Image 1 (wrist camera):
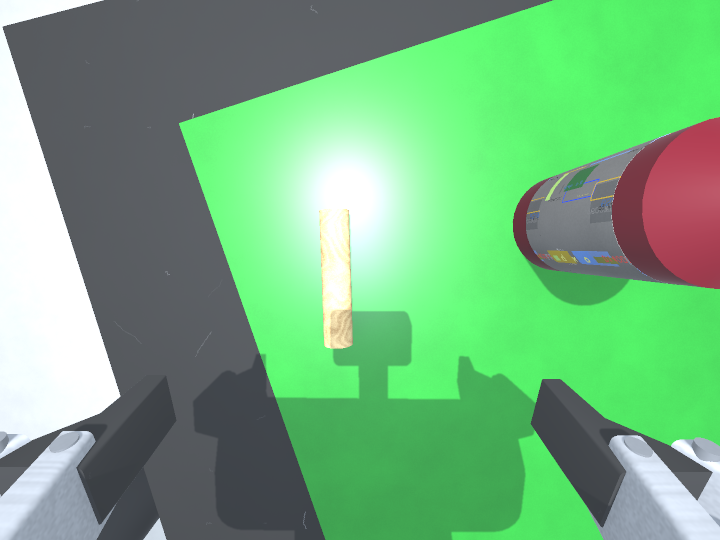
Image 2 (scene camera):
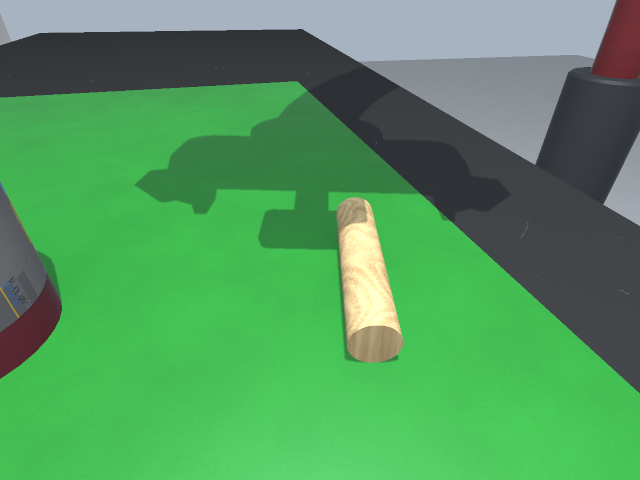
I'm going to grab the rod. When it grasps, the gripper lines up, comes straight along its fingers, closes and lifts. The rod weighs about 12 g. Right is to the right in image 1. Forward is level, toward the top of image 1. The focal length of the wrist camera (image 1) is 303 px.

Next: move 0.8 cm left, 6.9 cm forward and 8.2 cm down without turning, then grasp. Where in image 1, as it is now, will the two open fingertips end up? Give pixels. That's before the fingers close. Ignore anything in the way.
[241, 204] and [439, 207]

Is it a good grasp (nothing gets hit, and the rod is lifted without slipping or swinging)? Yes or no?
No

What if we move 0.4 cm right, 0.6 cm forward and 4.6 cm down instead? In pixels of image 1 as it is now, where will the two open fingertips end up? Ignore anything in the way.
[243, 335] and [486, 338]

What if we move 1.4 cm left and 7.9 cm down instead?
[233, 328] and [428, 331]

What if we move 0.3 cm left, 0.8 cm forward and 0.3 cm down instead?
[166, 367] and [520, 371]

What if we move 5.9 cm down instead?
[244, 339] and [466, 342]

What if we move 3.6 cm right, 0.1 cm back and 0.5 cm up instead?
[288, 411] and [671, 415]

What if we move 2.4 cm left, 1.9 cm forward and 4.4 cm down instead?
[176, 306] and [425, 309]

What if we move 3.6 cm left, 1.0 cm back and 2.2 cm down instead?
[111, 396] and [404, 399]
